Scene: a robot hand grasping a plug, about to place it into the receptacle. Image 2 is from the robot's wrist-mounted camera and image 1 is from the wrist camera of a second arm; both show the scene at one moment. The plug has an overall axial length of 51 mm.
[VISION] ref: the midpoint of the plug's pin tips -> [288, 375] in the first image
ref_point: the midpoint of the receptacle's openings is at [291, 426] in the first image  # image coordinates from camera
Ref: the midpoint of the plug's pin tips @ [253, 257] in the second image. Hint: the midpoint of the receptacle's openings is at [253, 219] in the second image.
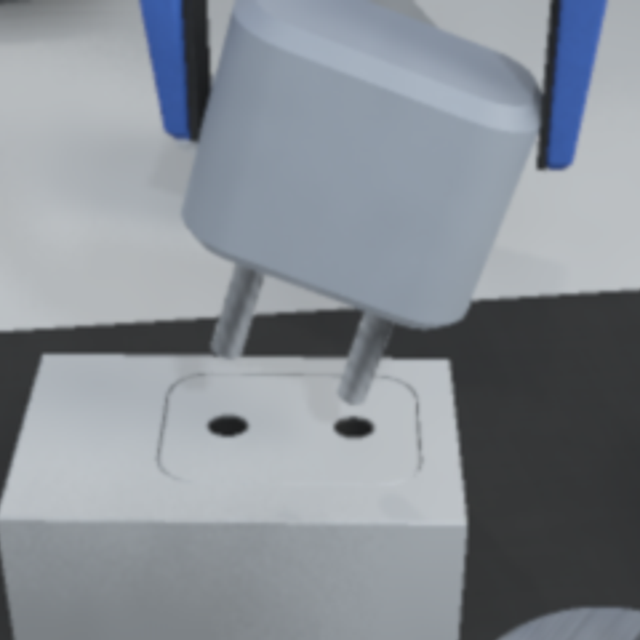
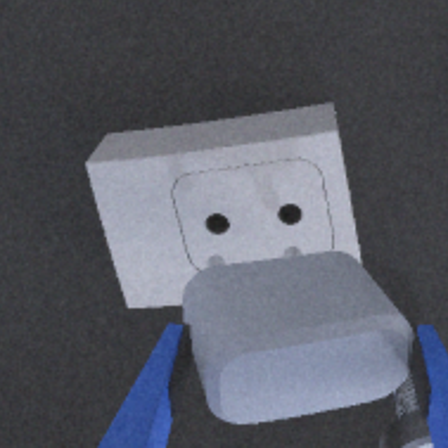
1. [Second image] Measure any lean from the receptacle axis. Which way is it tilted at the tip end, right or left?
left
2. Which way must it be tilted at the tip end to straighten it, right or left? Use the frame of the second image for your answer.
right
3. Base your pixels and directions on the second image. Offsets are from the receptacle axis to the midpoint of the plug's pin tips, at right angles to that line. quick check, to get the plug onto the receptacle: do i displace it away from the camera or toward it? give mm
toward the camera, 5 mm
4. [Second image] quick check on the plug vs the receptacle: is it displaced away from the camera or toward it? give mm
away from the camera, 5 mm
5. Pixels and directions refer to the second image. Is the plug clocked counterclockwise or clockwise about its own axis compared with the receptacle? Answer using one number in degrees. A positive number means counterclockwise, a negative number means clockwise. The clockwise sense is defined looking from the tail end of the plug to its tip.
-10
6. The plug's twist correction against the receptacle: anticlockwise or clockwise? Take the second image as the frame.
The twist correction is anticlockwise.
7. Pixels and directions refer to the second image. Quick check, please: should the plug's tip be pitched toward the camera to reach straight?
Yes
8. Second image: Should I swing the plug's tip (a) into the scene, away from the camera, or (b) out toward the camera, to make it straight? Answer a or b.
b
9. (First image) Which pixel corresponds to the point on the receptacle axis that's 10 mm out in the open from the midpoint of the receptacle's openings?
[290, 368]
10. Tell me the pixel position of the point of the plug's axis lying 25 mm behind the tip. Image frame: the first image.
[338, 222]
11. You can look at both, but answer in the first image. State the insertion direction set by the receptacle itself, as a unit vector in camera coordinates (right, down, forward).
[-0.03, 0.77, 0.64]
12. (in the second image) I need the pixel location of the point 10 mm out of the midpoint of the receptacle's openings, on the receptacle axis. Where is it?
[251, 237]
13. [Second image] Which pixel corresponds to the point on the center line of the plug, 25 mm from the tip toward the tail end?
[280, 309]
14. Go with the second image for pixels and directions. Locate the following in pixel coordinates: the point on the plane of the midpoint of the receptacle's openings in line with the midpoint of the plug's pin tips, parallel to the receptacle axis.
[256, 235]
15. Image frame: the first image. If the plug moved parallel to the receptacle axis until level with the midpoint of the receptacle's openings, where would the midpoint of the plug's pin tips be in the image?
[288, 444]
